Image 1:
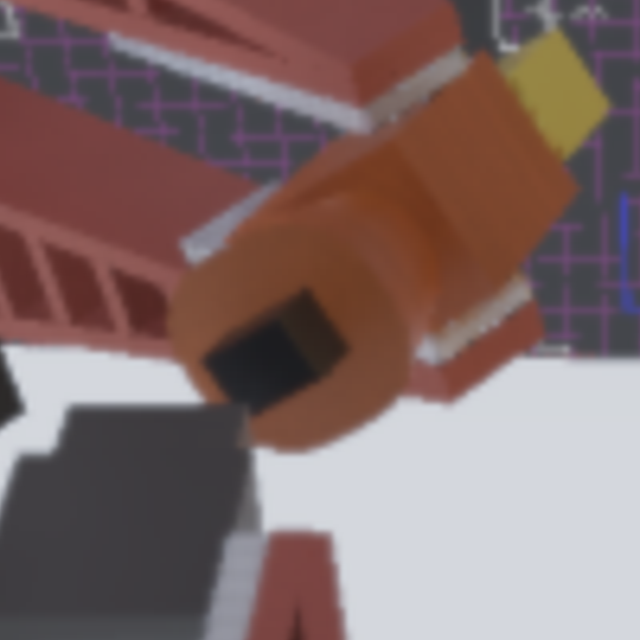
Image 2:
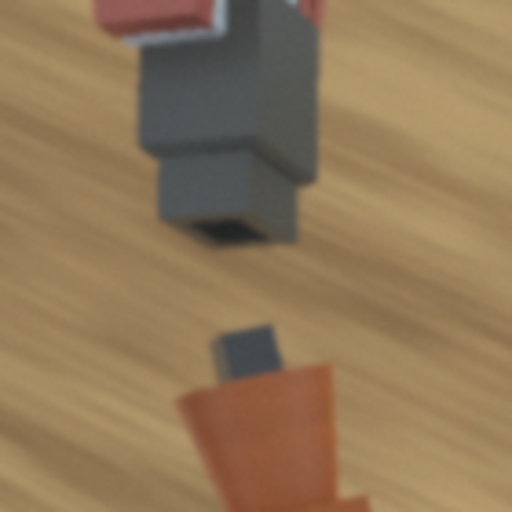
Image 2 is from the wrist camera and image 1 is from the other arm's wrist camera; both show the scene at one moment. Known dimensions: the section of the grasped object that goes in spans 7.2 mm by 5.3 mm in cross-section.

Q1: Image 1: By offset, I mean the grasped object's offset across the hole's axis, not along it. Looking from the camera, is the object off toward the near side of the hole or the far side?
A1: Near side

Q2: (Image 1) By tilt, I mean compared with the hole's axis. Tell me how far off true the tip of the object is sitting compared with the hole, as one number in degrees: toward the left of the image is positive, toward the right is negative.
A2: 16°

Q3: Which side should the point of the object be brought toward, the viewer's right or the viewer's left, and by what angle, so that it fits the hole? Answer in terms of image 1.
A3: The viewer's right, 16°

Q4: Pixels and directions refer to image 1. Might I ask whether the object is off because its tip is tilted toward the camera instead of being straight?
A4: Yes

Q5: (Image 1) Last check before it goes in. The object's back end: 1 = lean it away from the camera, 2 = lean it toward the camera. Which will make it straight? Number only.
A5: 2

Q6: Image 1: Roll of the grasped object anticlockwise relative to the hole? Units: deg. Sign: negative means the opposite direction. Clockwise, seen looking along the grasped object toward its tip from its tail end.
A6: -34

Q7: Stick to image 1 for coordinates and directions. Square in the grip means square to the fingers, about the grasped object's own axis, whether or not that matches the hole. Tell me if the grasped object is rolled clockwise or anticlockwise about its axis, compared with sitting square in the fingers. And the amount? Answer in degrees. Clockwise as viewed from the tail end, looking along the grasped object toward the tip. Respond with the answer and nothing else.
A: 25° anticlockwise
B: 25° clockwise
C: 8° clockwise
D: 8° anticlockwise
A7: B
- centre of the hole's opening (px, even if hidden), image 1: (165,464)
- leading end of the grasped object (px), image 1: (260,371)
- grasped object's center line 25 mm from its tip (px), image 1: (390,233)
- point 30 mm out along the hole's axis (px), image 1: (232,217)
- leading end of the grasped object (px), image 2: (239,333)
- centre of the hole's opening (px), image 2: (229,231)
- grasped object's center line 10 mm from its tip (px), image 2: (264,429)
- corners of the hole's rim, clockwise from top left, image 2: (185,223), (238,218), (271,240), (219,244)
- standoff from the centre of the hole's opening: 9.0 mm
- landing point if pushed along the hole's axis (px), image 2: (241,246)
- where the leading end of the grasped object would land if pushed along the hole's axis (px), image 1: (241,451)

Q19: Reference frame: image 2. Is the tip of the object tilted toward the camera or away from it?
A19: toward
